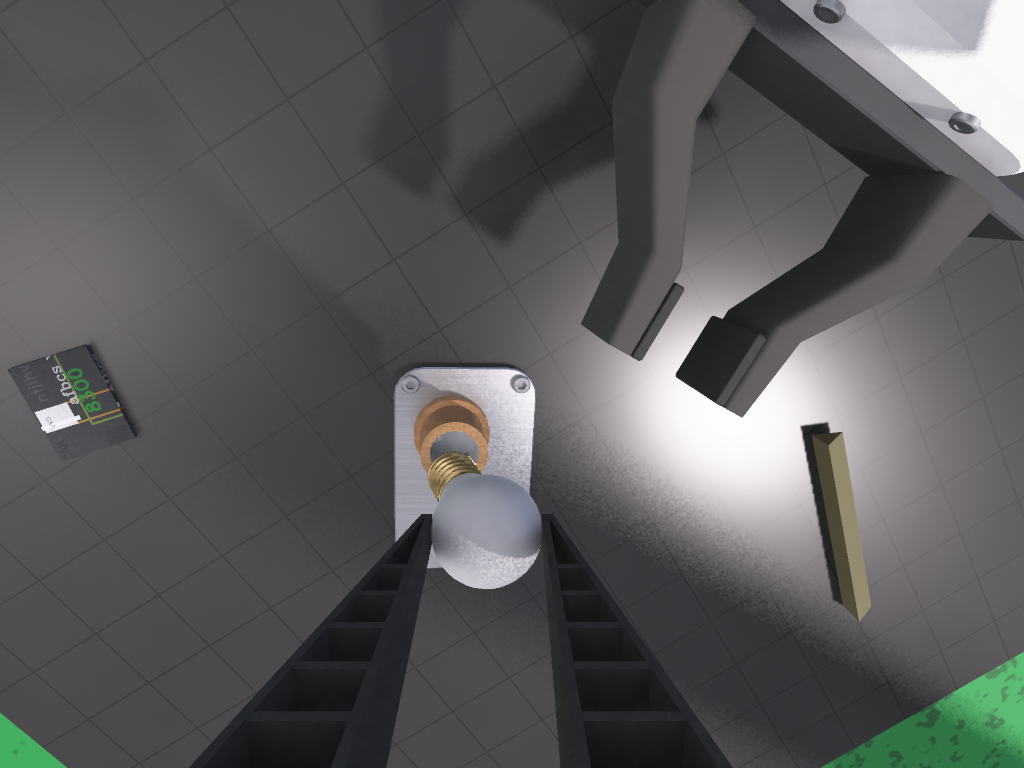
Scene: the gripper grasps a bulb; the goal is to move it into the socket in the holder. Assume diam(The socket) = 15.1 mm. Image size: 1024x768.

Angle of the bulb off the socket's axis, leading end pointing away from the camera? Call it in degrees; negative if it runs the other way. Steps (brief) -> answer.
Leading end at [450, 472]
30 mm back along its center line: [486, 530]
If it were straight, that would be at [456, 527]
The difference has a component of 9.0 px away from the camera
At about 3.75 px/mm, that's 9.0 / 3.75 = 2.4 mm
Its tail end leans asin(2.4 / 30) = 5° that way, so its leading end points towards the camera
=> -5

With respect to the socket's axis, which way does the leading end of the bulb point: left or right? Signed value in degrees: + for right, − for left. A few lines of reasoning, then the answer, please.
Leading end at [450, 472]
30 mm back along its center line: [486, 530]
If it were straight, that would be at [456, 527]
The difference has a component of 29.8 px right
At about 4.27 px/mm, that's 29.8 / 4.27 = 7.0 mm
Its tail end leans asin(7.0 / 30) = 13° that way, so its leading end points left
=> -13

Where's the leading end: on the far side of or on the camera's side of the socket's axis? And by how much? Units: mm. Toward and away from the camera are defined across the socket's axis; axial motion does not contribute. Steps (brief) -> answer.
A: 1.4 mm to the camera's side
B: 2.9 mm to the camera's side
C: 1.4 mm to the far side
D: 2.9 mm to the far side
Leading end at [450, 472], socket at [454, 453]
Gap along the axis ≈ 18.9 mm
Pushed straight in, it lands at [447, 445]
Its miss has a component of 8.8 px towards the camera
Scale that way ≈ 3.01 px/mm
Offset = 8.8 / 3.01 = 2.9 mm
=> B

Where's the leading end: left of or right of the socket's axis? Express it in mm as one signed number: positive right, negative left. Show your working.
Leading end at [450, 472], socket at [454, 453]
Gap along the axis ≈ 18.9 mm
Pushed straight in, it lands at [447, 445]
Its miss has a component of 5.7 px left
Scale that way ≈ 3.28 px/mm
Offset = 5.7 / 3.28 = 1.7 mm
=> -1.7

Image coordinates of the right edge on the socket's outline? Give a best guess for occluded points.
[478, 450]

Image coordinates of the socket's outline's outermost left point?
[430, 457]

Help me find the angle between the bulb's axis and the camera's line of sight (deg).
33

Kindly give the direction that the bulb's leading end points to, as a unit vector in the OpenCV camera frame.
[-0.37, -0.34, 0.87]
